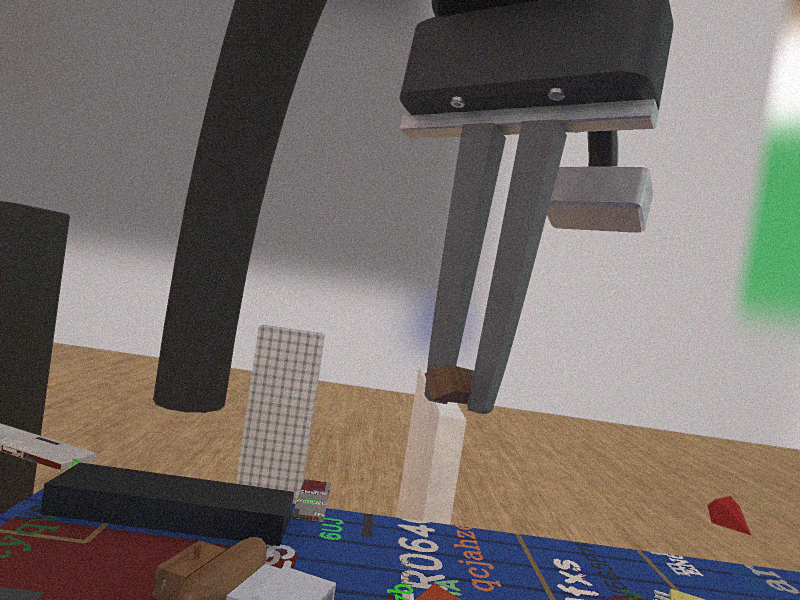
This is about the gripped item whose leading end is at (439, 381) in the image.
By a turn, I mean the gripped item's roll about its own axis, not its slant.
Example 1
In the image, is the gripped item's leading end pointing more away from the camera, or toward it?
Toward

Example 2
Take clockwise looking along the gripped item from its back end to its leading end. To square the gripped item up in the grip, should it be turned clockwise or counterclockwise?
Counterclockwise

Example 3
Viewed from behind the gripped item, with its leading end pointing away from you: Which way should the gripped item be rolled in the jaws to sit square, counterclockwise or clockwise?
Counterclockwise
